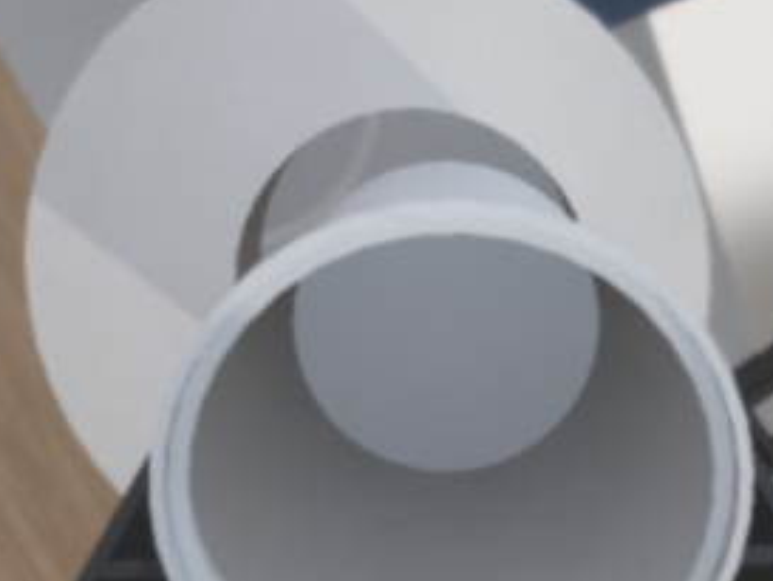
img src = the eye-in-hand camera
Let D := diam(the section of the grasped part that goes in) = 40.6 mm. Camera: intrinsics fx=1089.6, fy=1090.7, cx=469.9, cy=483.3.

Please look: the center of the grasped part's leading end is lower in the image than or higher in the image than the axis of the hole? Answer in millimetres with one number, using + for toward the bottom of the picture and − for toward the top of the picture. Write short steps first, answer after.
Leading end at (446, 327), hole at (413, 296)
Gap along the axis ≈ 2.2 mm
Pushed straight in, it lands at (446, 322)
Its miss has a component of 26.6 px toward the bottom of the picture
Scale that way ≈ 7.67 px/mm
Offset = 26.6 / 7.67 = 3.5 mm
Final answer: 3.5
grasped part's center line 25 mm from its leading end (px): (448, 384)
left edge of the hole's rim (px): (234, 297)
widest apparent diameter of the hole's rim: 358 px
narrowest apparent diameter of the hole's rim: 351 px
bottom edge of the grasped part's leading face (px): (448, 475)
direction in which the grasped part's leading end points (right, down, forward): [-0.03, -0.37, 0.93]
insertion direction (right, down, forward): [-0.03, -0.39, 0.92]
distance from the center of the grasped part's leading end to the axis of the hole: 5.4 mm
